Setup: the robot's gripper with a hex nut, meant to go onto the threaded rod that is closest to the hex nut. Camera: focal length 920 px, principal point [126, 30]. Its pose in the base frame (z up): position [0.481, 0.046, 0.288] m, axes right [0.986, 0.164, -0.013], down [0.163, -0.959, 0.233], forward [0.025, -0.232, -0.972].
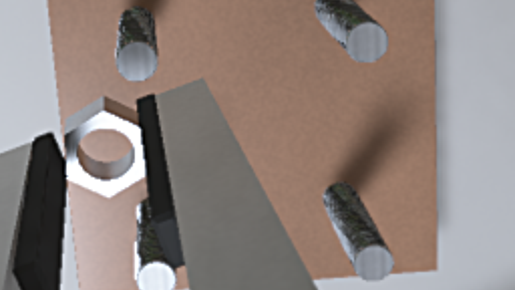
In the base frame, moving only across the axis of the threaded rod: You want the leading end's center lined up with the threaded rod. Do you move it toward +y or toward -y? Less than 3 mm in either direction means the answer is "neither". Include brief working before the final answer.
Move to the right ≈ 3.3 mm, along [0.99, 0.11, 0.00]
Move away from the viewer ≈ -5.8 mm, along [0.11, -0.99, 0.00]
y: 3.3 × 0.11 + -5.8 × -0.99 = 6.1 mm
=> +y
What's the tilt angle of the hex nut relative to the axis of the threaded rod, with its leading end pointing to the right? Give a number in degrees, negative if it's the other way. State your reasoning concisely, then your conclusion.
Leading end at [106, 136]
10 mm back along its center line: [105, 173]
If it were straight, that would be at [103, 166]
The difference has a component of 2.6 px to the right
At about 8.87 px/mm, that's 2.6 / 8.87 = 0.3 mm
Its back end leans asin(0.3 / 10) = 2° that way, so its leading end points to the left
=> -2
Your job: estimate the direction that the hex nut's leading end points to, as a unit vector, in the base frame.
[-0.04, 0.08, -1.00]
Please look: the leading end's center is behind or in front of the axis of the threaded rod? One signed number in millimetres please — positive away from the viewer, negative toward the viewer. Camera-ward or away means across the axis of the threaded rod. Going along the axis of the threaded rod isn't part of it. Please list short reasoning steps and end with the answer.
Leading end at [106, 136], threaded rod at [136, 61]
Gap along the axis ≈ 14.3 mm
Pushed straight on, it lands at [110, 100]
Its miss has a component of 40.2 px away from the viewer
Scale that way ≈ 6.98 px/mm
Offset = 40.2 / 6.98 = 5.8 mm
=> 5.8
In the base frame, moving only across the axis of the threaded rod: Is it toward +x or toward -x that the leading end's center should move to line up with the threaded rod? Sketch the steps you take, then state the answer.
Move to the right ≈ 3.3 mm, along [0.99, 0.11, 0.00]
Move away from the viewer ≈ -5.8 mm, along [0.11, -0.99, 0.00]
x: 3.3 × 0.99 + -5.8 × 0.11 = 2.6 mm
=> +x
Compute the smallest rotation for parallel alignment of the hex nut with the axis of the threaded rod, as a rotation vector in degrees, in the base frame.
[-5, -2, 0]
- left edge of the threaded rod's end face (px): [115, 60]
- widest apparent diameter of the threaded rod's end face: 42 px
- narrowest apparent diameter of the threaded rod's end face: 40 px
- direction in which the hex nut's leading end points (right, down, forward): [-0.01, -0.31, 0.95]
